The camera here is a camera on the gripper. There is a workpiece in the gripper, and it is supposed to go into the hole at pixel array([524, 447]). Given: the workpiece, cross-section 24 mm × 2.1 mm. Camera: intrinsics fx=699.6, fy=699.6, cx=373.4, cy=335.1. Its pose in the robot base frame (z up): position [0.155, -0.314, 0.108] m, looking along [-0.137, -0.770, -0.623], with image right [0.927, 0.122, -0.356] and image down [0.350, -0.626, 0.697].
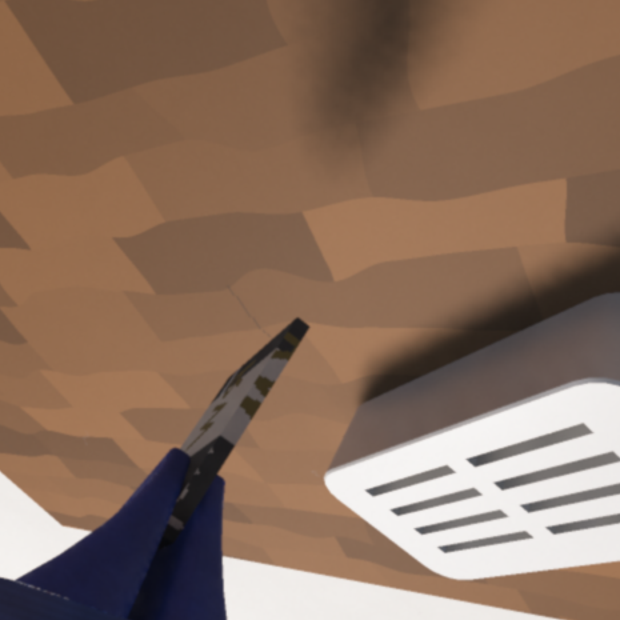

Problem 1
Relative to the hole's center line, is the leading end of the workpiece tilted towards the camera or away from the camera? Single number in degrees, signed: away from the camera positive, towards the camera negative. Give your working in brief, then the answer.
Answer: If it were straight, the workpiece would be seen about 57° from end-on
It's seen about 59° from end-on
Its tail end leans 59 - 57 = 2° away from the camera, so its leading end points towards the camera
Answer: -2
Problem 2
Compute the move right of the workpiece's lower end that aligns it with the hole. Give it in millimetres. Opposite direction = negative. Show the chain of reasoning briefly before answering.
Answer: Leading end at [266, 353], hole at [524, 447]
Gap along the axis ≈ 9.8 mm
Pushed straight in, it lands at [295, 307]
Its miss has a component of 265.7 px left
Scale that way ≈ 6.54 px/mm
Offset = 265.7 / 6.54 = 40.6 mm
Answer: 40.6
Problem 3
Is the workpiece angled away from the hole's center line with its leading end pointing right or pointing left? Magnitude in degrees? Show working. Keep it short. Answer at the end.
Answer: Leading end at [266, 353]
20 mm back along its center line: [189, 468]
If it were straight, that would be at [193, 468]
The difference has a component of 3.9 px left
At about 7.94 px/mm, that's 3.9 / 7.94 = 0.5 mm
Its tail end leans asin(0.5 / 20) = 1° that way, so its leading end points right
Answer: Right, 1°
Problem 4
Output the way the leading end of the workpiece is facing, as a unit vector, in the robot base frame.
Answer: [0.03, 0.02, -1.00]
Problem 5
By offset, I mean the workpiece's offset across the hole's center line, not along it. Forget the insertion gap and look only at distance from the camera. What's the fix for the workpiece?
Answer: Move it away from the camera.
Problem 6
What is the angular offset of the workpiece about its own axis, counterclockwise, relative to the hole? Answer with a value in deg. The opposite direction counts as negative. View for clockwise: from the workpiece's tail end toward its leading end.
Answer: 5
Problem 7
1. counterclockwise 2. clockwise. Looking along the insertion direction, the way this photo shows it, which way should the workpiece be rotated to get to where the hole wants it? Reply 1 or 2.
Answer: 2
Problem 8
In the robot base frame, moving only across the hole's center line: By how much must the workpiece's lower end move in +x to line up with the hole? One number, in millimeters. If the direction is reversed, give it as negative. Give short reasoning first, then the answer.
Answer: Move right ≈ 40.6 mm, along [1.00, -0.08, 0.00]
Move away from the camera ≈ 9.2 mm, along [-0.08, -1.00, 0.00]
x: 40.6 × 1.0 + 9.2 × -0.08 = 39.9 mm
Answer: 39.9
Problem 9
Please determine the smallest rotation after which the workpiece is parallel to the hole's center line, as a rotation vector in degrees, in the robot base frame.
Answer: [-1, 2, 0]
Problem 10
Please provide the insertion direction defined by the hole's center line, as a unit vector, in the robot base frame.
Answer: [0.00, 0.00, -1.00]
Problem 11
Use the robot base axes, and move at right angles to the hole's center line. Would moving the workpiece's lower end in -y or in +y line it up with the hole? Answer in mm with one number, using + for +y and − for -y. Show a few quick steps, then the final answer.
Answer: Move right ≈ 40.6 mm, along [1.00, -0.08, 0.00]
Move away from the camera ≈ 9.2 mm, along [-0.08, -1.00, 0.00]
y: 40.6 × -0.08 + 9.2 × -1.0 = -12.4 mm
Answer: -12.4
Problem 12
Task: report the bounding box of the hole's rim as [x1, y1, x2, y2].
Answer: [464, 422, 594, 467]
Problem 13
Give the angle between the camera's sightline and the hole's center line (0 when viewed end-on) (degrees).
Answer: 55°
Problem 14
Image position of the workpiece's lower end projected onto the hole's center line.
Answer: [509, 499]
